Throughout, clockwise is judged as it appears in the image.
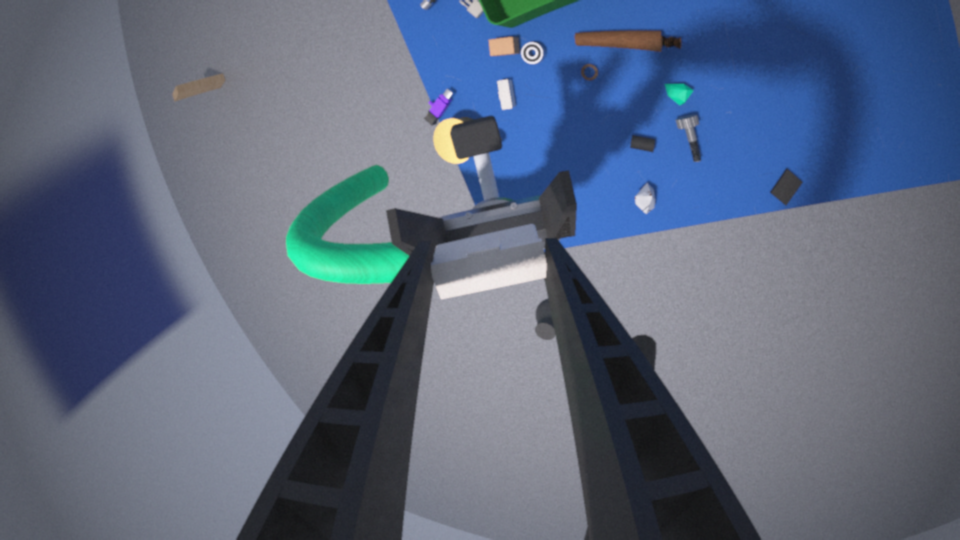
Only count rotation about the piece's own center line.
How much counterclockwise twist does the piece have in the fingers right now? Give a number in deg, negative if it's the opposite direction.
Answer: 13
